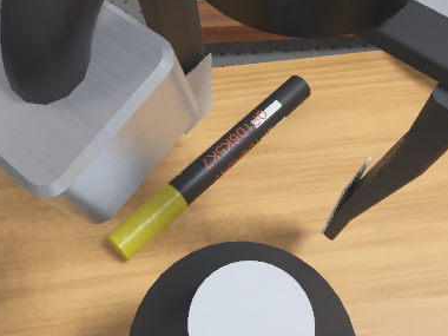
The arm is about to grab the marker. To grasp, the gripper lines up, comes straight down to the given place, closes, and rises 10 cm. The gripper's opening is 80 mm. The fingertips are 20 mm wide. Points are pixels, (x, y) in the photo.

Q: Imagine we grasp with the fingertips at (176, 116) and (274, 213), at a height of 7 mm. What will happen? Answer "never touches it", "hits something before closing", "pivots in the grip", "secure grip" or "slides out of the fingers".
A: secure grip
